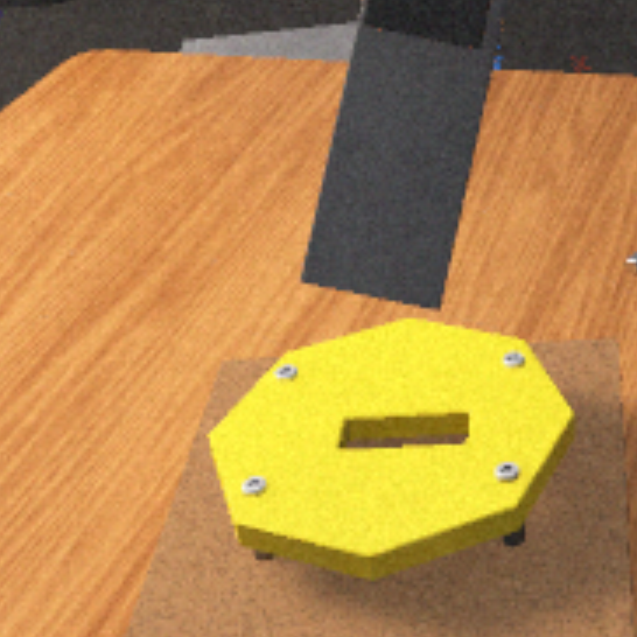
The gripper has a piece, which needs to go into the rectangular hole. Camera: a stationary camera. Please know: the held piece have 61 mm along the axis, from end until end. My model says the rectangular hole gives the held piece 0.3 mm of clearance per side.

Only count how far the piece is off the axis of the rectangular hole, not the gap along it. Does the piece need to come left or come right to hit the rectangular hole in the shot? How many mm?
Right, 3.2 mm
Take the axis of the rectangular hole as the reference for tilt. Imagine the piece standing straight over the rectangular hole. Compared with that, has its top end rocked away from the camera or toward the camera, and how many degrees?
Away from the camera, 23 degrees.
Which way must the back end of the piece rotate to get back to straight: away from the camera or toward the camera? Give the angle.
Toward the camera, 23°
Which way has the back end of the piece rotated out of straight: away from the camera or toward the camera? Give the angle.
Away from the camera, 23°
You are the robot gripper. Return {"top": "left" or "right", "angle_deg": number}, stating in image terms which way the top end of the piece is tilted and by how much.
{"top": "right", "angle_deg": 20}
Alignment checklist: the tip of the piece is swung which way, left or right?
left
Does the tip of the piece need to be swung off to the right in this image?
Yes.
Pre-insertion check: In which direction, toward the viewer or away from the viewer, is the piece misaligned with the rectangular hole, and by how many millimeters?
Toward the viewer, 20.0 mm
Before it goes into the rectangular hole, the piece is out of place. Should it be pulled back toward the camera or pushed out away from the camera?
Pushed out
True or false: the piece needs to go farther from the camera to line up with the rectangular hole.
True
